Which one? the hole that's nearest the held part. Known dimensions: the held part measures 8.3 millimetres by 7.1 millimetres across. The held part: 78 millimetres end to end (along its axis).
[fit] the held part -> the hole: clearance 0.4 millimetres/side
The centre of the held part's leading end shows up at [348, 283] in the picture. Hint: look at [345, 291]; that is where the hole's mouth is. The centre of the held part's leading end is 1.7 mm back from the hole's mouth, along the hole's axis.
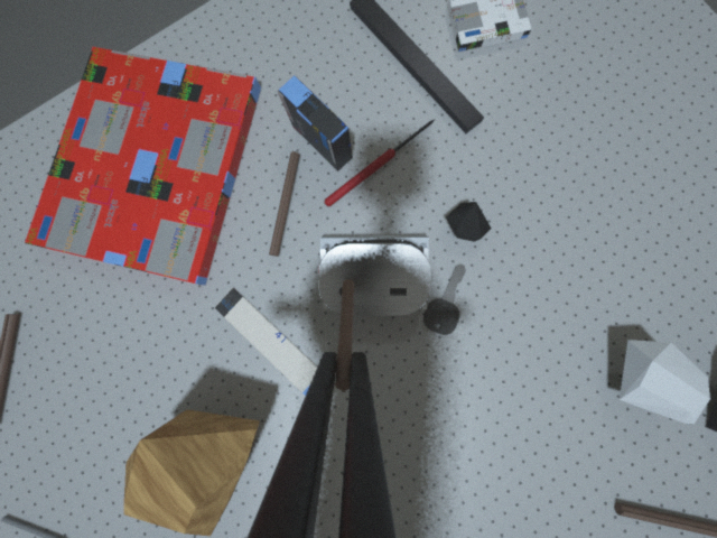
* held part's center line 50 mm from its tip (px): [345, 339]
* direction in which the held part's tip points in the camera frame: [0.00, -0.53, 0.85]
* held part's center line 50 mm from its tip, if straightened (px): [340, 312]
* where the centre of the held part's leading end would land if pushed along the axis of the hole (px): [348, 283]

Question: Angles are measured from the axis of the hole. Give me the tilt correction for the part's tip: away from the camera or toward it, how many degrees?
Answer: Away from the camera, 17°

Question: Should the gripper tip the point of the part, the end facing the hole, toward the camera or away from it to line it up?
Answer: Away from it

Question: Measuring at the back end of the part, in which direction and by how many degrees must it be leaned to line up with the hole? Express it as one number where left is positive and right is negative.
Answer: +7°

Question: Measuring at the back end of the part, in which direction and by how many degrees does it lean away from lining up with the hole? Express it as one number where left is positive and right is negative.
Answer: -7°

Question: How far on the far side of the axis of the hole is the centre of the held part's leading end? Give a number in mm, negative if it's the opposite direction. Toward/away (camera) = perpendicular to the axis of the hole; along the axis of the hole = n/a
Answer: -6.4

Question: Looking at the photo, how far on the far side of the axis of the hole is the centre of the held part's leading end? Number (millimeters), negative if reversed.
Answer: -6.4
